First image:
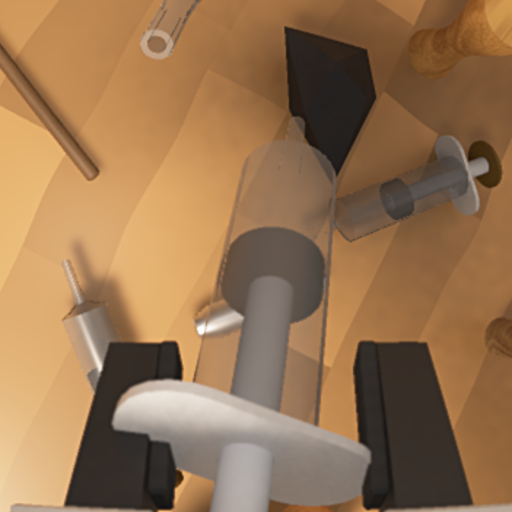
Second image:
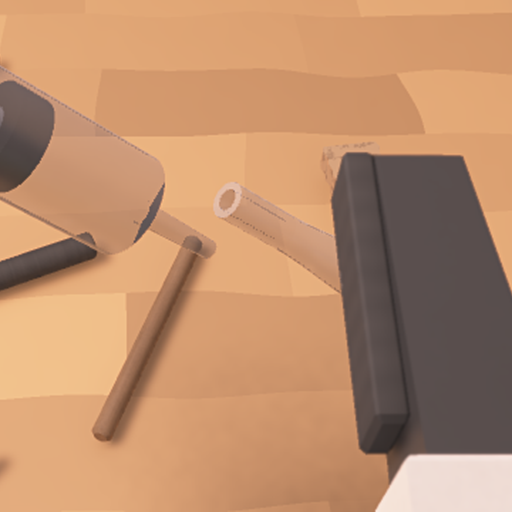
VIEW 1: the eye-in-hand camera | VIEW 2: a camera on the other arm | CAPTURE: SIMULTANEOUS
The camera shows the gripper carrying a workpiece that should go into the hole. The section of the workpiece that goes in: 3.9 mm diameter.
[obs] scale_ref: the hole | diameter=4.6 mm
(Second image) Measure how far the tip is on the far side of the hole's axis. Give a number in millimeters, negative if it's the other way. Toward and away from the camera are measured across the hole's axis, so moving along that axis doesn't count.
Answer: -33.1
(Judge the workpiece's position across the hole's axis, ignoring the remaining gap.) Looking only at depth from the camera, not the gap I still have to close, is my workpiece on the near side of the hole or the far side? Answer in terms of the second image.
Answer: It's on the near side.
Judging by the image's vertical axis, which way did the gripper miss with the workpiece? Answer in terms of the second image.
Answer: Down
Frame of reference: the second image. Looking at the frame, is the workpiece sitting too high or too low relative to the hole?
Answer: Too low
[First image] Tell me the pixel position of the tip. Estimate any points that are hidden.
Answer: x=296, y=123
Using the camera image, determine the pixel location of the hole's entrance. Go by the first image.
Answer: x=156, y=44
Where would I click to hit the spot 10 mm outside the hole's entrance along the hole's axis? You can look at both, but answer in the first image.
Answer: x=145, y=65
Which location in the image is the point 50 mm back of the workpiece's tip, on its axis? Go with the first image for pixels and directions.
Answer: x=268, y=312
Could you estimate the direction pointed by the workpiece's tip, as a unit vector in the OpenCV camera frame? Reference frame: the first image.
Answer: [0.10, -0.74, 0.66]
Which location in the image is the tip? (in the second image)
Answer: x=209, y=249
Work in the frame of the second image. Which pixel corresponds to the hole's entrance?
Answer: x=227, y=199
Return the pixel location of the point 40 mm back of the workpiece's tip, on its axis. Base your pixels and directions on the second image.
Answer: x=20, y=145
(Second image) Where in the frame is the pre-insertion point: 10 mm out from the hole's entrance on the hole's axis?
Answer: x=192, y=179
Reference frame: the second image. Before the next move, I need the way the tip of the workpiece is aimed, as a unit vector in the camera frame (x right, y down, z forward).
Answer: [0.72, 0.46, 0.52]
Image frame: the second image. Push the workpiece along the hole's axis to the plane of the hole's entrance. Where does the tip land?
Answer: x=303, y=299
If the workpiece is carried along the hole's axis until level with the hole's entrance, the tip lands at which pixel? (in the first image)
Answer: x=304, y=66
